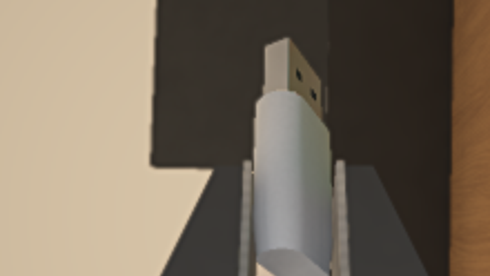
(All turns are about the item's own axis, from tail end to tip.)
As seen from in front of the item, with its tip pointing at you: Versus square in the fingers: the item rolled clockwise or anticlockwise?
Clockwise
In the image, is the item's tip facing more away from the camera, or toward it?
Away
